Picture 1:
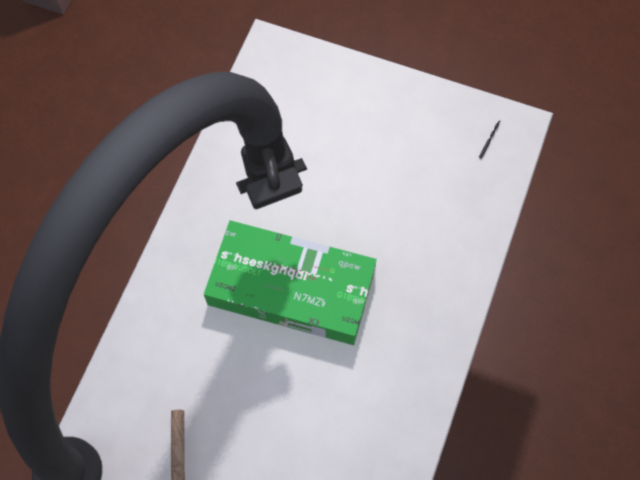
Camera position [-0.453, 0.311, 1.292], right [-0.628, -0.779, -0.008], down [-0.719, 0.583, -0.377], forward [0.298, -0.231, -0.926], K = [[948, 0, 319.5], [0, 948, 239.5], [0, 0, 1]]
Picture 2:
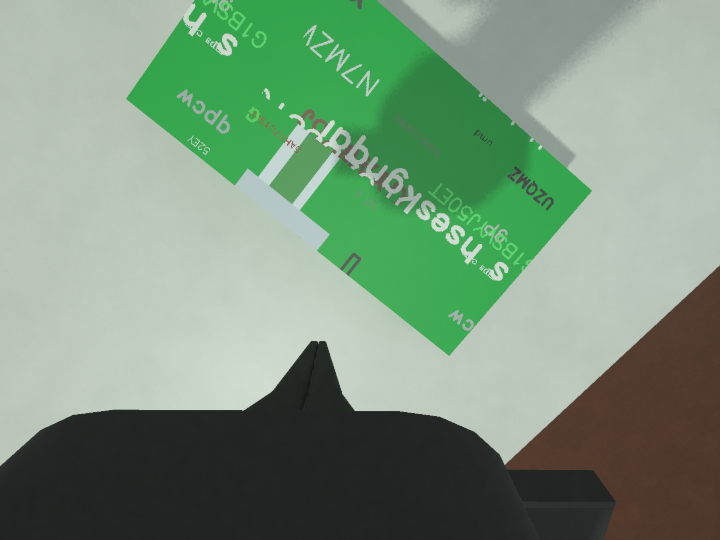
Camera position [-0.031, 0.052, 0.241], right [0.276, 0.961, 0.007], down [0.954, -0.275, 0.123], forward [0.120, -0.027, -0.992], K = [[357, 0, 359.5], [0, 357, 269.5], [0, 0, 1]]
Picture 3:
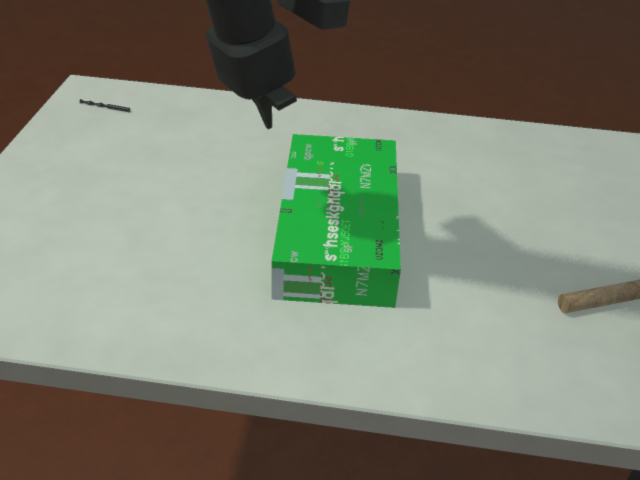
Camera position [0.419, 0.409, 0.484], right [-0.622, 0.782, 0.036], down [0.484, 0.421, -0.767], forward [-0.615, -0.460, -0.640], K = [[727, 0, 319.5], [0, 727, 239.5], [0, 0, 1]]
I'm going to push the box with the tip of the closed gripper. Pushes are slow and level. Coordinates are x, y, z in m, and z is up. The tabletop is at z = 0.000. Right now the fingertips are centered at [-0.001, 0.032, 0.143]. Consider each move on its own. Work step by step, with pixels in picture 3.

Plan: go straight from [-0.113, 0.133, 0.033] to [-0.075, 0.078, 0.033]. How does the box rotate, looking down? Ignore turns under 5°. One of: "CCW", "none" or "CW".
Center of mass: [339, 212]
Path: [416, 212] to [351, 208]
Looking along the push, its line passes 0.002 m left of the center of mass.
That leaves almost no lever to turn it.
Answer: none

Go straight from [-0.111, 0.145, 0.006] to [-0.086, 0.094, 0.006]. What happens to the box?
Center of mass: [339, 212]
Path: [422, 239] to [367, 230]
Looking along the push, its line passes 0.002 m right of the center of mass.
That leaves almost no lever to turn it.
Answer: It slides along with almost no turn.

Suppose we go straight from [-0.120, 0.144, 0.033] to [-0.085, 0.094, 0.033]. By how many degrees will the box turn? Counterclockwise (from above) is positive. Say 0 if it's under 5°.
Center of mass: [339, 212]
Path: [429, 214] to [369, 210]
Looking along the push, its line passes 0.003 m left of the center of mass.
That leaves almost no lever to turn it.
Answer: 0

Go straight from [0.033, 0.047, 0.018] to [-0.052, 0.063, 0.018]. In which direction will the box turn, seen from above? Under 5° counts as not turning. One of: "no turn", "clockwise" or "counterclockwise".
Center of mass: [339, 212]
Path: [258, 259] to [325, 224]
The line of the push goes through the center of mass.
The fingertip meets that side 44° from head-on, so it slides along it, and the force ends up right of the center of mass.
That turns it counterclockwise.
Answer: counterclockwise

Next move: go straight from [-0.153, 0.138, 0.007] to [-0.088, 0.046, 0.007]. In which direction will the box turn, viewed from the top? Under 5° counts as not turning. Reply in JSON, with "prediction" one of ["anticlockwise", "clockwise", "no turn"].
Center of mass: [339, 212]
Path: [438, 216] to [333, 209]
Looking along the push, its line passes 0.027 m right of the center of mass.
Pushing on the right turns it counterclockwise.
Answer: {"prediction": "anticlockwise"}
